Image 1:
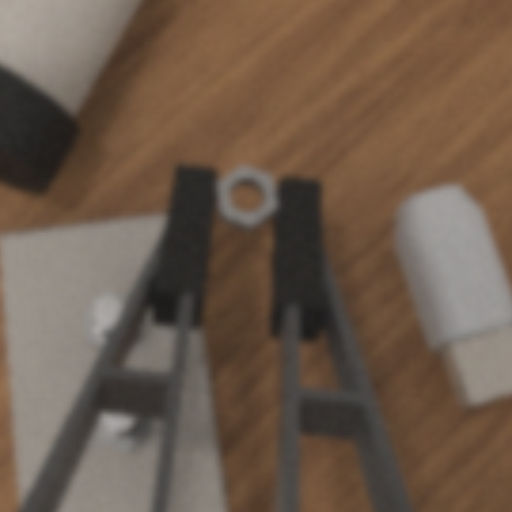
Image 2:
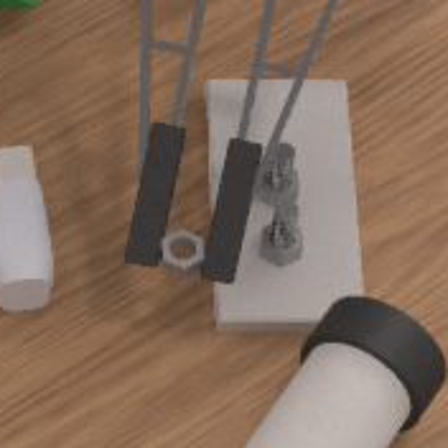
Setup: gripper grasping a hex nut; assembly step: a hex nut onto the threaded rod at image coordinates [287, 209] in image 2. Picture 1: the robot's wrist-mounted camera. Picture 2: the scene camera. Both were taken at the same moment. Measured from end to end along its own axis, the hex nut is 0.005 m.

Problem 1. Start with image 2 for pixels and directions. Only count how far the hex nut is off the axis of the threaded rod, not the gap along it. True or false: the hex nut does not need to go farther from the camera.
False

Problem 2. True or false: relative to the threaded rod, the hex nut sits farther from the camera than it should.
False

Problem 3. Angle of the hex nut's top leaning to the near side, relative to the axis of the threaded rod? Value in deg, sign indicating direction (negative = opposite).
0
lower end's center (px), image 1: (245,203)
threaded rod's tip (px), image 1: (108,311)
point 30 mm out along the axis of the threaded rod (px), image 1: (94,274)
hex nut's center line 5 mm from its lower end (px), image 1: (247,195)
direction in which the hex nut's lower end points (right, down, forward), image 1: [-0.07, 0.31, 0.95]
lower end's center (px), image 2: (181,261)
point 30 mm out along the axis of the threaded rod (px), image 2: (301,131)
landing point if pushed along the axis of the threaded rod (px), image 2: (181,263)
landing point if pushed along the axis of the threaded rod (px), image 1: (245,205)
